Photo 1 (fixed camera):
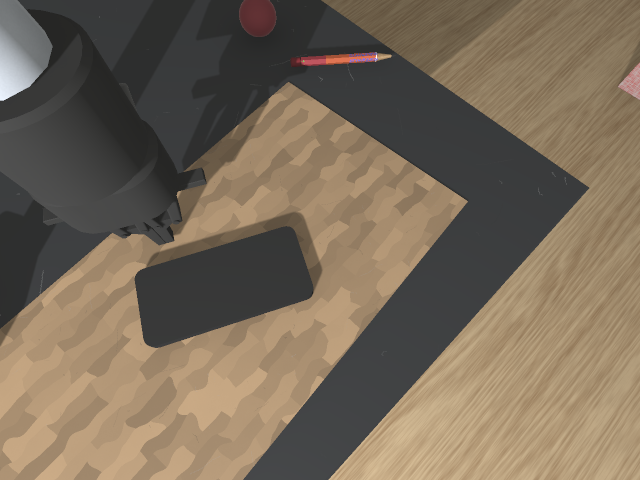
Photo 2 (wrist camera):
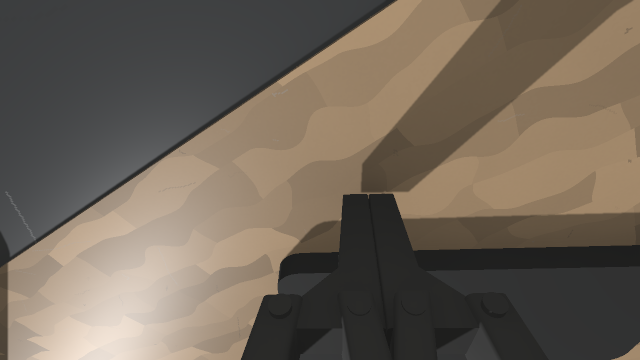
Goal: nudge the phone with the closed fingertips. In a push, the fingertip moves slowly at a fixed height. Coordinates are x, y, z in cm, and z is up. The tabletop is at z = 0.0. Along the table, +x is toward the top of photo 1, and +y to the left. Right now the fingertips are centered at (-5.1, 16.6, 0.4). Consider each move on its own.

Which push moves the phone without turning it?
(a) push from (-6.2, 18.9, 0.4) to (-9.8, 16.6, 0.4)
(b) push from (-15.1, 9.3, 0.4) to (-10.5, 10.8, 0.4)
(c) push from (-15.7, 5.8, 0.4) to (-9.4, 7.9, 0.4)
(b)
